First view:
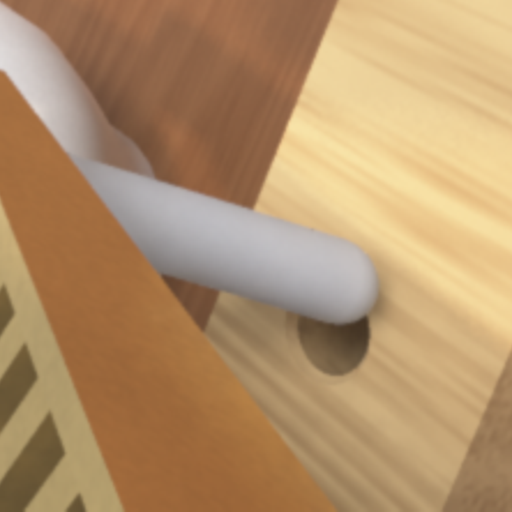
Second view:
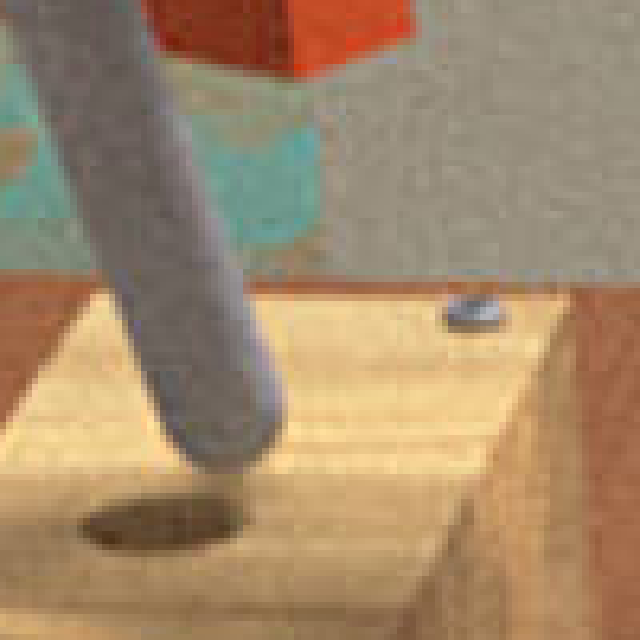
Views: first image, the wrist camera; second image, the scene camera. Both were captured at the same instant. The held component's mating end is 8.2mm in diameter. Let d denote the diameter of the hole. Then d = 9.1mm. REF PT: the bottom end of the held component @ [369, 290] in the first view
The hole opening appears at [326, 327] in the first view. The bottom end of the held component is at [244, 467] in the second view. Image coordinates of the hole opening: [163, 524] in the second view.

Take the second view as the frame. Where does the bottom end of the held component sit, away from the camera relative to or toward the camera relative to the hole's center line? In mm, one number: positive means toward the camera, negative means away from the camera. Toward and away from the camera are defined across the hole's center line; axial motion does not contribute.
-5.2
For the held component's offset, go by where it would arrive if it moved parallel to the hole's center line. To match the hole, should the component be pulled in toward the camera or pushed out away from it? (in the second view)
Pulled in
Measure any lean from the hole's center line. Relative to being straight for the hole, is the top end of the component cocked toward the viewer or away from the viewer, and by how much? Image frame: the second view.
Away from the viewer, 4°
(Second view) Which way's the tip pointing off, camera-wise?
Toward the camera.
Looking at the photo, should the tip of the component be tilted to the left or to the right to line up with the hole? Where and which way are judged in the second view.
To the left.
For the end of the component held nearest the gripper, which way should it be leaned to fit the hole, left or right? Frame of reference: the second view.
right
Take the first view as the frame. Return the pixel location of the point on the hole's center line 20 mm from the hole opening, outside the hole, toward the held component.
[179, 305]
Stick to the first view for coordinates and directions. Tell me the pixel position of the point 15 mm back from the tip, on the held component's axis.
[235, 249]
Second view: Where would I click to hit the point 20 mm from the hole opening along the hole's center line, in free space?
[130, 214]
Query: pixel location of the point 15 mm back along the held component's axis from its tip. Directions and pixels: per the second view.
[160, 244]
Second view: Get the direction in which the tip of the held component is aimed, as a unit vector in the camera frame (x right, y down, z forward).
[0.28, 0.84, 0.47]
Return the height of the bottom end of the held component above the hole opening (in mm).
1.5 mm
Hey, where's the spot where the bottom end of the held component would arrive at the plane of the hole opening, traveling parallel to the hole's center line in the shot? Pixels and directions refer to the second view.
[246, 490]
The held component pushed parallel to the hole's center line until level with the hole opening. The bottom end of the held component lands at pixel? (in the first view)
[379, 292]
